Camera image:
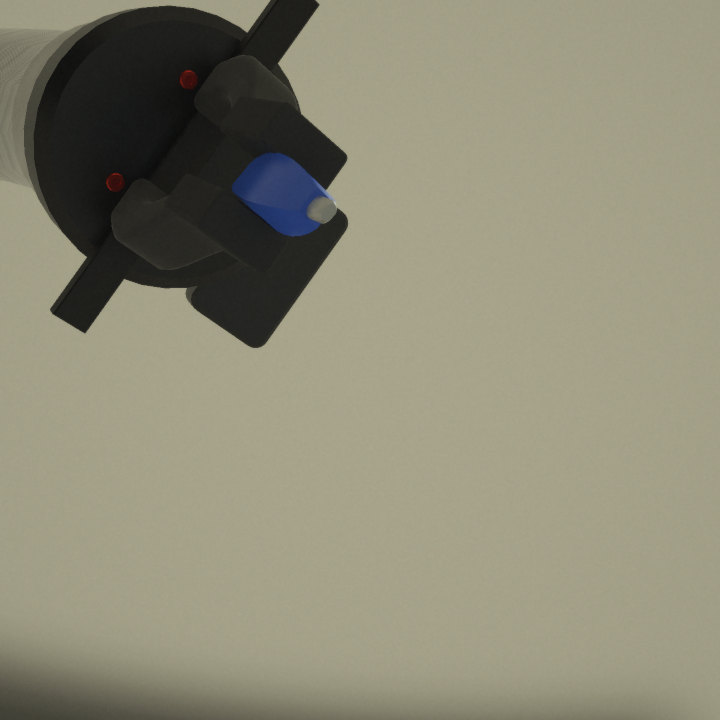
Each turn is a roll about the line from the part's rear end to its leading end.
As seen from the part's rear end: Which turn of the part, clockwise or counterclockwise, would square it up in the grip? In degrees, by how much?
Clockwise, 4.2°
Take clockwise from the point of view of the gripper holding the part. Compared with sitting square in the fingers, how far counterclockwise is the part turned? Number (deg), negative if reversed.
4.2
